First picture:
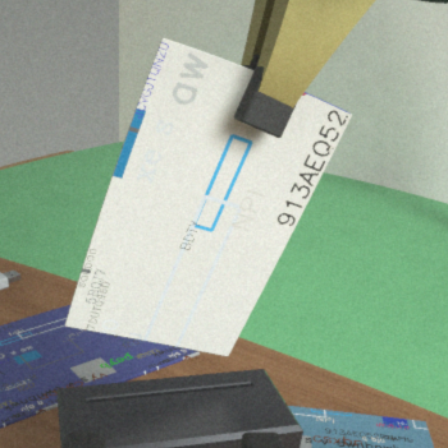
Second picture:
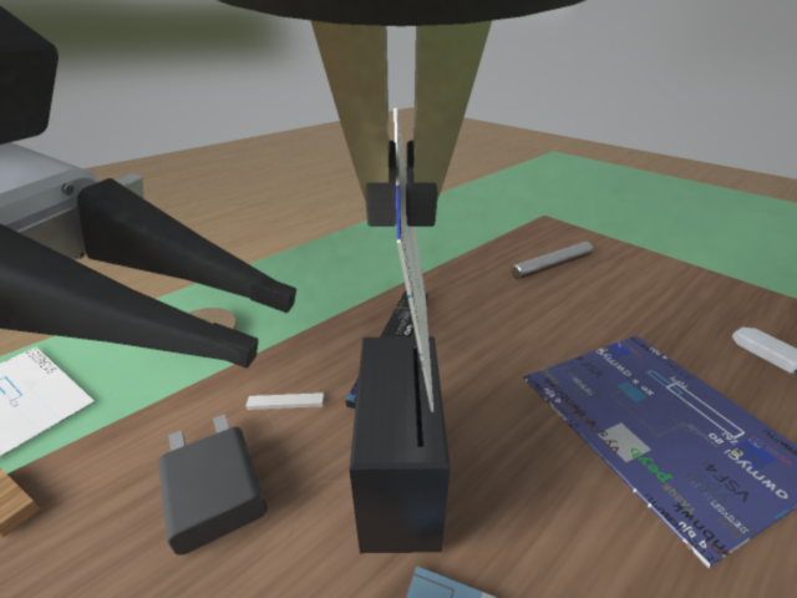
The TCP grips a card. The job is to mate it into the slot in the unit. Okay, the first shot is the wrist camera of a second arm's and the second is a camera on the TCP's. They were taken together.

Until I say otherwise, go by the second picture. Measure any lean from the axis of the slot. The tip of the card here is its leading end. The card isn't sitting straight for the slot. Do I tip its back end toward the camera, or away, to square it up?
Away
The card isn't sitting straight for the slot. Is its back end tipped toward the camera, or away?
Toward
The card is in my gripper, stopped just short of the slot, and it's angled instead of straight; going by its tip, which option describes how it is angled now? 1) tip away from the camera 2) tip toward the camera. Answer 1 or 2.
1
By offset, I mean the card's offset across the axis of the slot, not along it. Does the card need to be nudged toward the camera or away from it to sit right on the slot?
Toward it
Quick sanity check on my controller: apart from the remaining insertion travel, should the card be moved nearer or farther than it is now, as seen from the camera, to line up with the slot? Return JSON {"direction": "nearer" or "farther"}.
{"direction": "nearer"}
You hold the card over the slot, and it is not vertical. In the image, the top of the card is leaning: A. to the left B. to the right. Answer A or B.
A
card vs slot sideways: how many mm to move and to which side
4 mm, left
